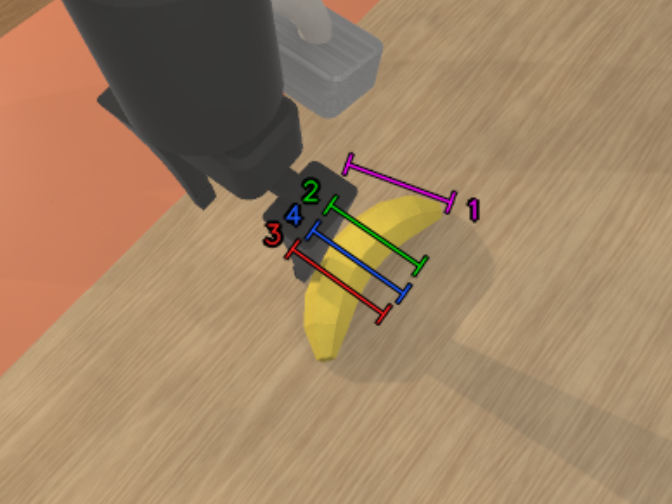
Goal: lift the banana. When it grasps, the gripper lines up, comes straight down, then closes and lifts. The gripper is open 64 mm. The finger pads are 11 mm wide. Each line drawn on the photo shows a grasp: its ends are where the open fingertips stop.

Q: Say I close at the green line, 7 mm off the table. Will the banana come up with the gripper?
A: Yes
